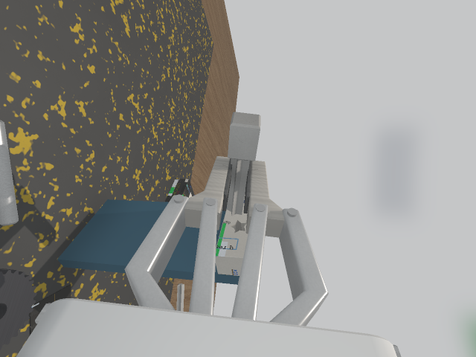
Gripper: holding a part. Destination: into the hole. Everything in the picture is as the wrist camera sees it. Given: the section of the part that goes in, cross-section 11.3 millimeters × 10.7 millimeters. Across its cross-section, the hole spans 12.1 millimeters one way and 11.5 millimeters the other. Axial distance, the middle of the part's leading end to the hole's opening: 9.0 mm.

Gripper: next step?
Tilt the part's tail end 10° left and 3° farther from the camera, pivoting on its tip. Twist it 5° clockwise, as seen from its tail end. Move the part 1.2 mm right and 6.2 mm closer to the camera. Then push it straight in.
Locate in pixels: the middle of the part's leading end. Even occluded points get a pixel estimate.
(235, 211)
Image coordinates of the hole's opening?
(238, 226)
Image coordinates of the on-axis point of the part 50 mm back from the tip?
(242, 149)
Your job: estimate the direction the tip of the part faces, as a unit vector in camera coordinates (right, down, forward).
[-0.09, 0.77, 0.63]
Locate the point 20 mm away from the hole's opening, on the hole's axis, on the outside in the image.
(236, 205)
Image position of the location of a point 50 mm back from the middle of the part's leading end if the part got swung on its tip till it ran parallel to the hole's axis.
(226, 147)
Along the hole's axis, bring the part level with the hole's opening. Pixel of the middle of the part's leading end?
(236, 220)
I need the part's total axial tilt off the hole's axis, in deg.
10°
